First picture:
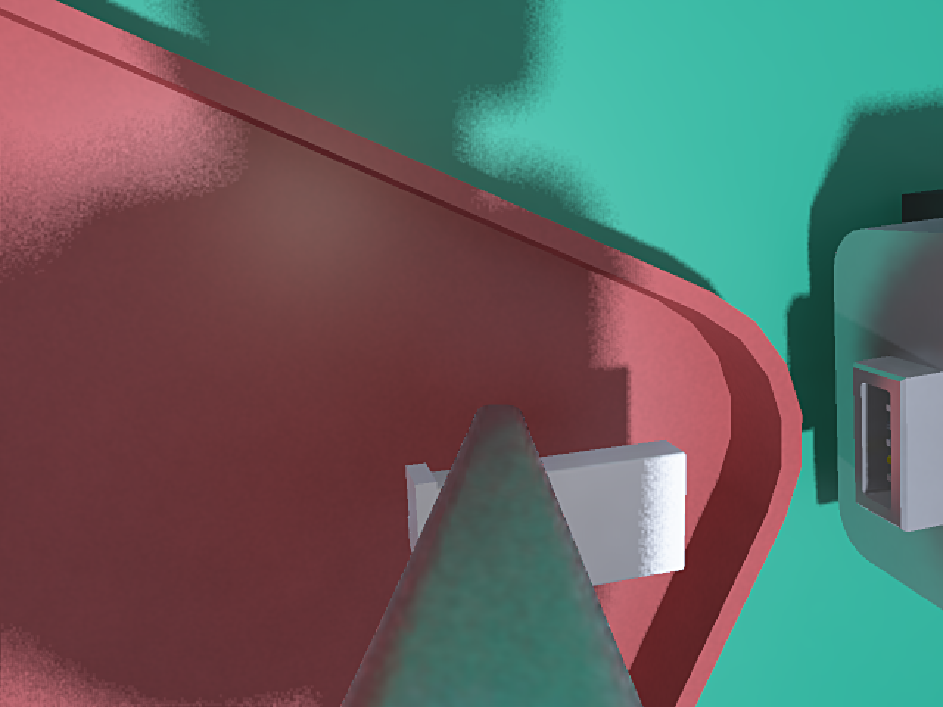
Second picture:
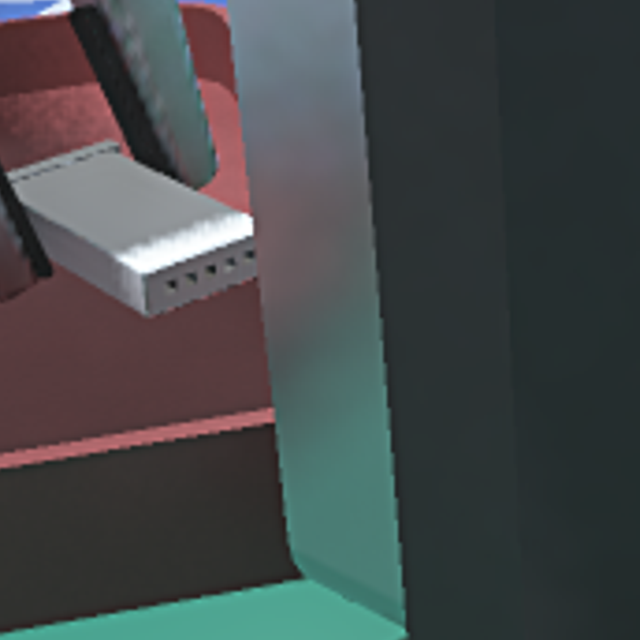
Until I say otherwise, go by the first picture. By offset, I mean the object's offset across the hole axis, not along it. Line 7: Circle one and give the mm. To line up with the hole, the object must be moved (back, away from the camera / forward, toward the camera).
Forward, toward the camera, 0.8 mm

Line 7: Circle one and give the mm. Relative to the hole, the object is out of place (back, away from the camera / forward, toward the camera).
Back, away from the camera, 0.8 mm

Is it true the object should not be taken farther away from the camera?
Yes

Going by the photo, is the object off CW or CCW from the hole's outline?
It's off 2° CW.

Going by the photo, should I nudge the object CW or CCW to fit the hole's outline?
Nudge it 2° CCW.

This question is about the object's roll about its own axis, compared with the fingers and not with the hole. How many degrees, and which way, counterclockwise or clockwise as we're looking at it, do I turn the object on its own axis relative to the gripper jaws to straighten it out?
11 degrees clockwise

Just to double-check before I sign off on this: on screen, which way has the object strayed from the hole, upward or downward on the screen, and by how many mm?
Downward, 2.2 mm

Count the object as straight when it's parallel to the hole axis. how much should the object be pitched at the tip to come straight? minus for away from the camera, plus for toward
+6°

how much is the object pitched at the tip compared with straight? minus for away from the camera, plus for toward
-6°

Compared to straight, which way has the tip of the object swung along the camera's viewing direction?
Away from the camera

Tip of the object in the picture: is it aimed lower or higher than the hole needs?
lower
